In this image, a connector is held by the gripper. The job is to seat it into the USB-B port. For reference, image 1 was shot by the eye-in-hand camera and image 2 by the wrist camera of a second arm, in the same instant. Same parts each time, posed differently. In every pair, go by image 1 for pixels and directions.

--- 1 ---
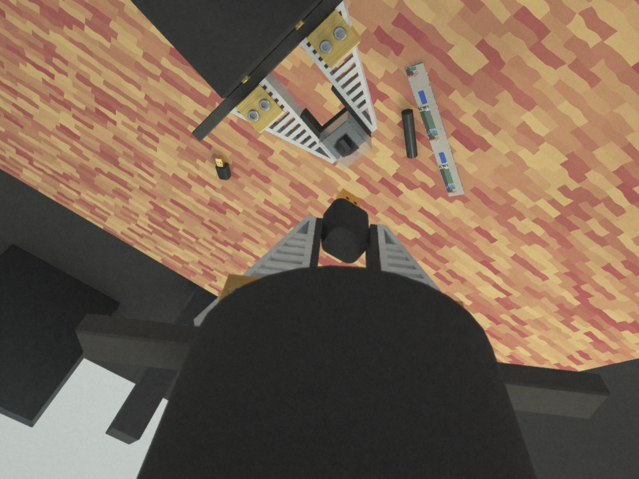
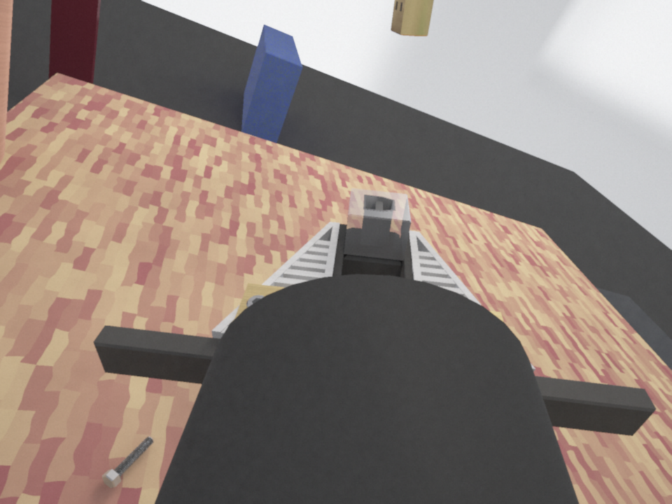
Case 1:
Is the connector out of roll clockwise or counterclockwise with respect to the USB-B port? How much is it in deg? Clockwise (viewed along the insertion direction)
counterclockwise, 16°
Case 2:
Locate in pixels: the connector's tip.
(346, 200)

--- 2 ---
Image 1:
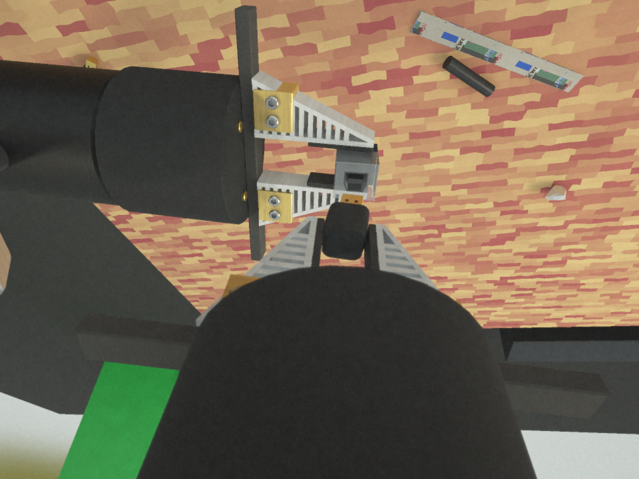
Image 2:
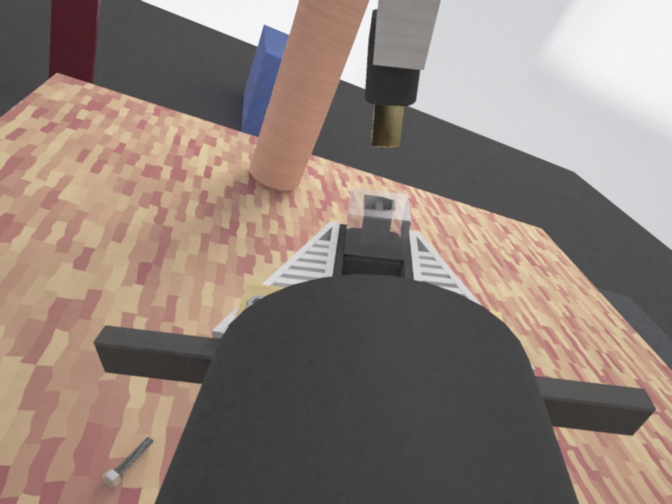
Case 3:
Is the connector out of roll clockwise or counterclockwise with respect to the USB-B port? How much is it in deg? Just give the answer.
0°
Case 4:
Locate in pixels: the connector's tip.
(352, 202)
